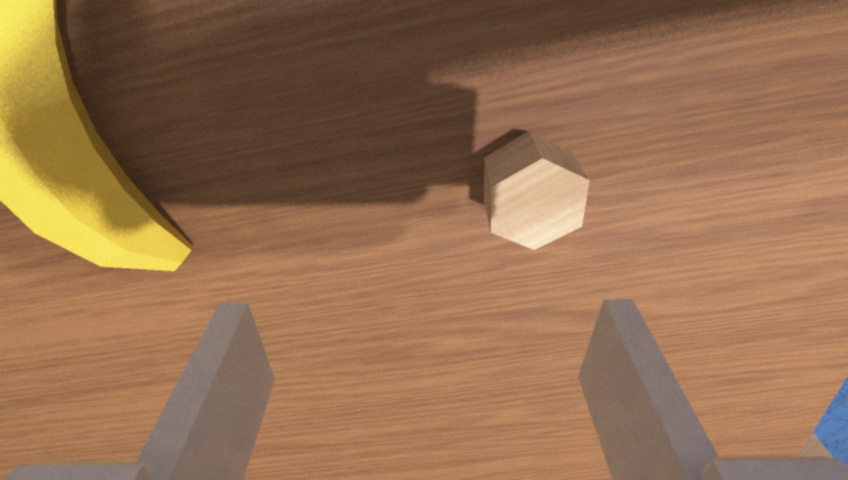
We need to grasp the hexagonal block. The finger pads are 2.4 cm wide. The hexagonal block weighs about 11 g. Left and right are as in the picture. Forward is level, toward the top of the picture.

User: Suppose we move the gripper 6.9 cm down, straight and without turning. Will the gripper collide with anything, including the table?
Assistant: Yes

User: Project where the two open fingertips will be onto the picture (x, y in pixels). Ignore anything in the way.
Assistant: [324, 178] and [524, 176]
